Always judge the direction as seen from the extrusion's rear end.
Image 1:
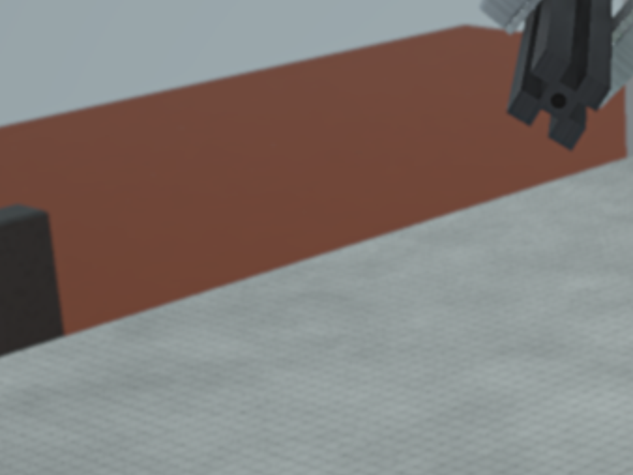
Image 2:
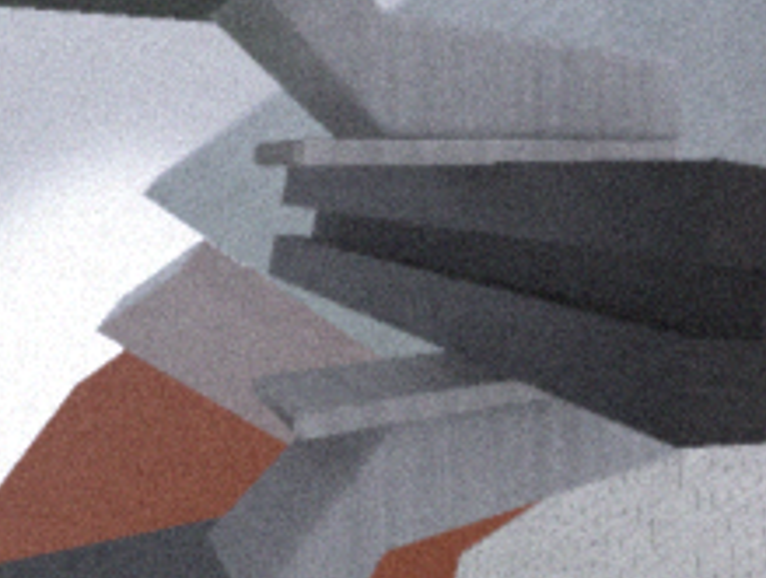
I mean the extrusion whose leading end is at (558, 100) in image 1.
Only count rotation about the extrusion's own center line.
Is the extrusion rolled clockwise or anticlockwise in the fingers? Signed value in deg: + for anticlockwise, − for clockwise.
-9
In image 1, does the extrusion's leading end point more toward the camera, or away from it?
Toward
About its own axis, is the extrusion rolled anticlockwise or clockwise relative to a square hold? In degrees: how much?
Clockwise, 9 degrees
